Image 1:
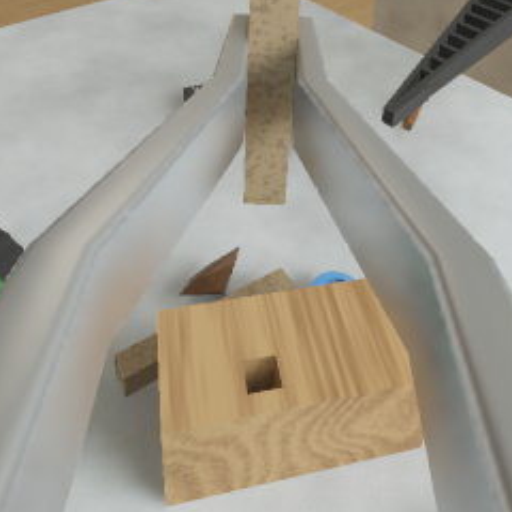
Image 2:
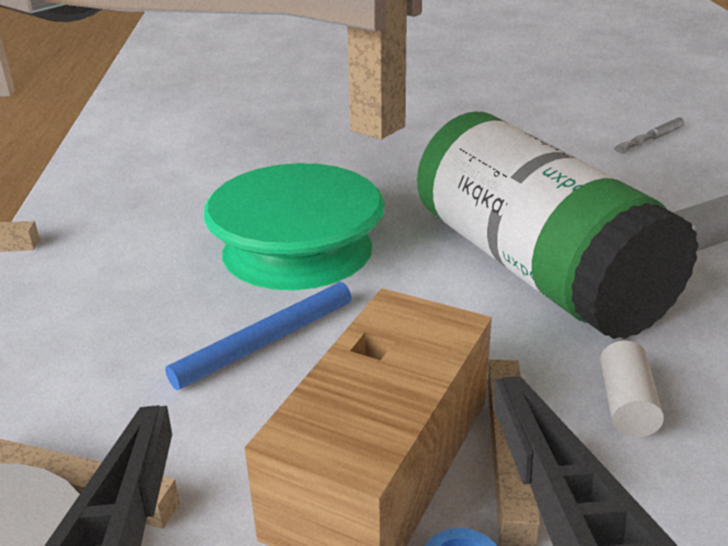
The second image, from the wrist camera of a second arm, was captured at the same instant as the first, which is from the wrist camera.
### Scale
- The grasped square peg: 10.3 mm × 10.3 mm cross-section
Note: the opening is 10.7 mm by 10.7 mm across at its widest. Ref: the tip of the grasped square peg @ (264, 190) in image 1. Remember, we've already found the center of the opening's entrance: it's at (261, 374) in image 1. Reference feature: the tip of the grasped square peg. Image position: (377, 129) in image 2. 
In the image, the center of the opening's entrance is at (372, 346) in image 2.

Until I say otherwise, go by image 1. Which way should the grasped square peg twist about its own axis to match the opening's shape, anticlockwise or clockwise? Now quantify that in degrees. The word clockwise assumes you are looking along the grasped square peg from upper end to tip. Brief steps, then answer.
Across its tip, its midline runs from (244, 190) to (285, 191)
Matched to the opening, that would run from (244, 193) to (284, 188)
So it's rolled about 12° clockwise
So: Anticlockwise, 12°
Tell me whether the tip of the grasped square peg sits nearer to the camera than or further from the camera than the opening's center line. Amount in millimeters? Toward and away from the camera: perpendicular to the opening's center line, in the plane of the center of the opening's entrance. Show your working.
Image 1: tip at (264, 190), opening at (261, 374)
Image 2: tip at (377, 129), opening at (372, 346)
Let g be the gap along the axis, d the offset away from image 1's camera, and s the offset to the right in image 1
s ≈ -2.0 mm
In image 1 it looks 40.4 mm out along the axis: 0.55 g + 0.83 d + 0.01 s = 40.4
In image 2 it looks 56.7 mm out along the axis: 0.79 g - 0.39 d - 0.47 s = 56.7
Solving: g = 71.3 mm, d = 1.5 mm
So: Further, 1.5 mm
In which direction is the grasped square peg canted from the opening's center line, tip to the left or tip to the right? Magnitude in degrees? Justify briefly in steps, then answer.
Tip at (264, 190)
50 mm back along its center line: (273, 14)
If it were straight, that would be at (273, 14)
The difference has a component of 0.0 px to the right
At about 4.58 px/mm, that's 0.0 / 4.58 = 0.0 mm
Its upper end leans asin(0.0 / 50) = 0° that way
So: 0°
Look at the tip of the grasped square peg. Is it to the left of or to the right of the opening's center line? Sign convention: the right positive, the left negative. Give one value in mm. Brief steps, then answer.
Tip at (264, 190), opening at (261, 374)
Gap along the axis ≈ 71.3 mm
Pushed straight in, it lands at (255, 369)
Its miss has a component of 6.4 px to the left
Scale that way ≈ 3.27 px/mm
Offset = 6.4 / 3.27 = 2.0 mm
So: -2.0
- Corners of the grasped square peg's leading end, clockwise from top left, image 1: (245, 176), (285, 177), (285, 206), (243, 204)
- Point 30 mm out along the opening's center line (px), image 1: (265, 306)
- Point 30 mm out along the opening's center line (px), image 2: (371, 264)
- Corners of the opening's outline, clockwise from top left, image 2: (364, 332), (395, 341), (380, 360), (349, 351)
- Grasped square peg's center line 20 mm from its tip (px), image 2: (377, 54)
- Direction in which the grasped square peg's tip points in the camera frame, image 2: [0.02, 0.84, 0.54]
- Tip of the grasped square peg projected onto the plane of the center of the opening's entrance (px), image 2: (379, 344)
